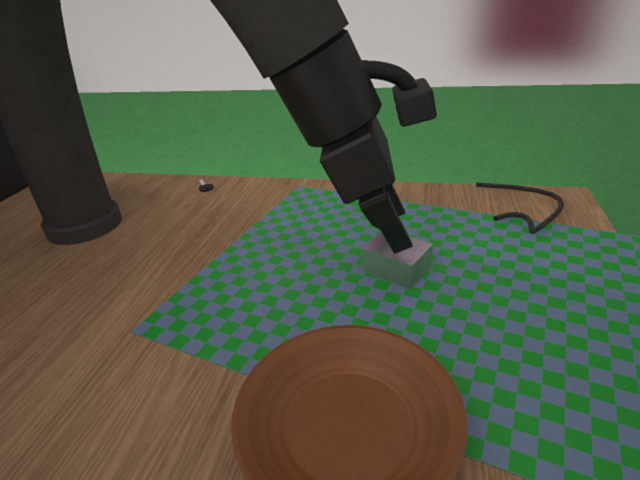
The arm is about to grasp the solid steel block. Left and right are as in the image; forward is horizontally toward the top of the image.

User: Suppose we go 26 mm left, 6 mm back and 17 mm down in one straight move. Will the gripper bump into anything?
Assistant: Yes
